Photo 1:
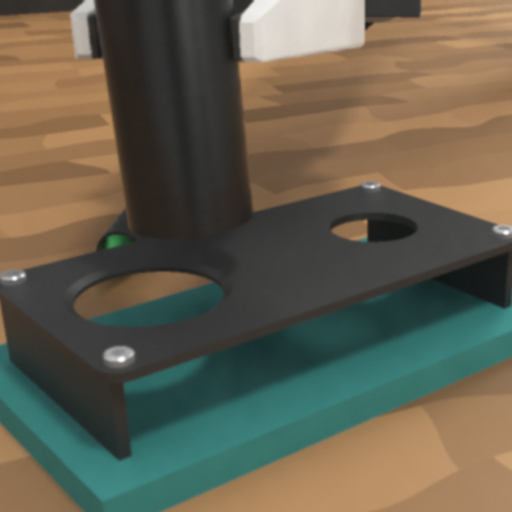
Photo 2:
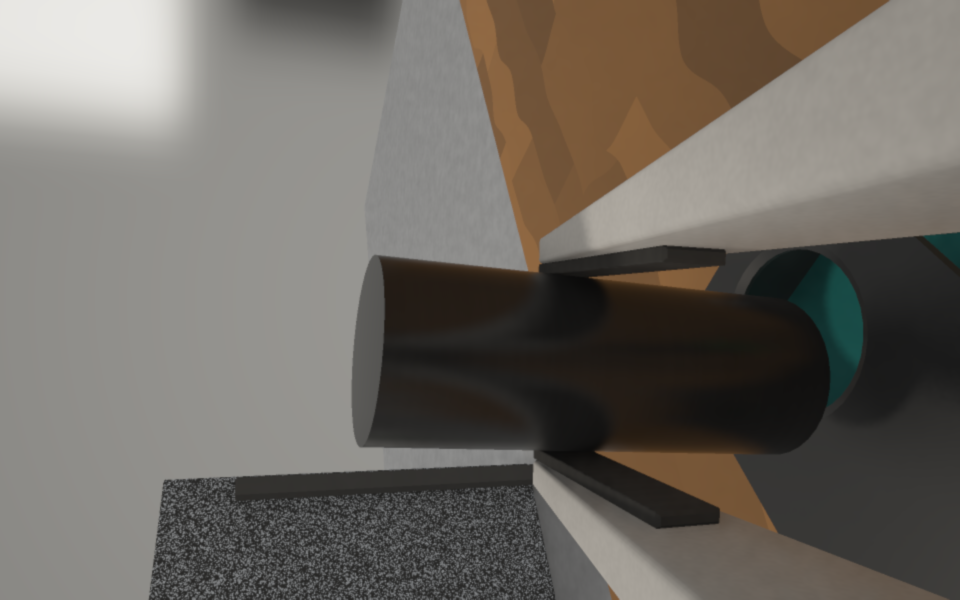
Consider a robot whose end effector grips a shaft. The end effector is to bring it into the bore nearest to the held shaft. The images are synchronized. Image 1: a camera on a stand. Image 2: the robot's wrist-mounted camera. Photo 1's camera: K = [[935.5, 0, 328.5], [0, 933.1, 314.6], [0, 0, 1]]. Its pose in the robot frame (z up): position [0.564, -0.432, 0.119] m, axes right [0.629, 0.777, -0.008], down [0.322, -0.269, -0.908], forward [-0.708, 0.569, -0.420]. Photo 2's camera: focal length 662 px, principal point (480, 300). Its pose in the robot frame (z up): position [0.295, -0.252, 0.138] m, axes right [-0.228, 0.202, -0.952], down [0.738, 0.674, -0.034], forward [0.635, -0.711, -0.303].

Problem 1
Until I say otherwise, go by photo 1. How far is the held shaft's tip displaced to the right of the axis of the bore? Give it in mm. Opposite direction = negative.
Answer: +11.5
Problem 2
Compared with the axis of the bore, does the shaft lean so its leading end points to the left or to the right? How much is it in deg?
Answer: 3° right
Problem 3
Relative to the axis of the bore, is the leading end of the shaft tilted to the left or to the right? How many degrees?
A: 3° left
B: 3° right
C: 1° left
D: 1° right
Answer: B
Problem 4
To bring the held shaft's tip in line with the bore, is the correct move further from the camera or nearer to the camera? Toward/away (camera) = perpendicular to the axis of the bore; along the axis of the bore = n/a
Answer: Nearer
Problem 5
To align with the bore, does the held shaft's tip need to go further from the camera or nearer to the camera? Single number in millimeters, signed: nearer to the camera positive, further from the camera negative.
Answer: +7.7
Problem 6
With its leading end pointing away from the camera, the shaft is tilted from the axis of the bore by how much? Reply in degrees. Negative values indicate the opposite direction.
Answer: -1
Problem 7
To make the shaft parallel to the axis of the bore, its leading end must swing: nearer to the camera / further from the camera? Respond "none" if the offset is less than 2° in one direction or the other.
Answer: none
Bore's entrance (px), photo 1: (148, 290)
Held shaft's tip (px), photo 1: (191, 218)
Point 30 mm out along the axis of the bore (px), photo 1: (137, 169)
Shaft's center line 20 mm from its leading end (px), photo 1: (181, 136)
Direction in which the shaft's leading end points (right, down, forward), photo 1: [0.06, 0.91, 0.41]
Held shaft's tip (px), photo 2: (767, 375)
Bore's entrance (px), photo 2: (788, 331)
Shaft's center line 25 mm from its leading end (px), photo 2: (656, 368)
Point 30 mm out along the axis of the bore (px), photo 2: (669, 328)
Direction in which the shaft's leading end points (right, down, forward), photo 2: [0.95, 0.09, 0.31]
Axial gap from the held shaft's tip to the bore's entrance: 15.0 mm
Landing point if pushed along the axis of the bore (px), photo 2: (828, 375)
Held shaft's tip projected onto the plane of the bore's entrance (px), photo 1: (195, 275)
